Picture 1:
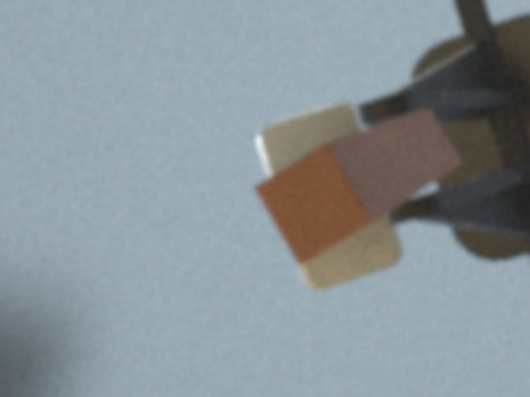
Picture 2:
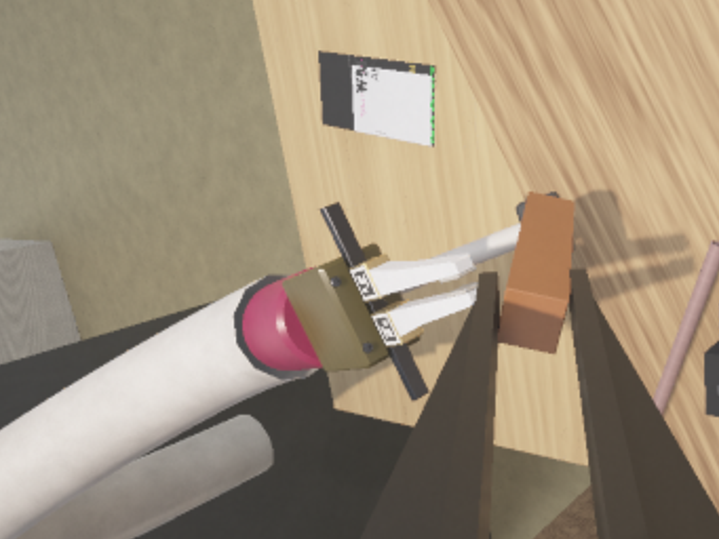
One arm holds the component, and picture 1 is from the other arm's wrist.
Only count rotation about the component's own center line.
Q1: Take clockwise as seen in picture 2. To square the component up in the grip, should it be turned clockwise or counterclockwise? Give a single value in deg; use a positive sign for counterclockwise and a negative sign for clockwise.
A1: 14
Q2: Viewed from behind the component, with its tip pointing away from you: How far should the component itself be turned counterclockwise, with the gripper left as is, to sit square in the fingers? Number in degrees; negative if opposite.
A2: 14
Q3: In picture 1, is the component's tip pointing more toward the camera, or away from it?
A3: toward
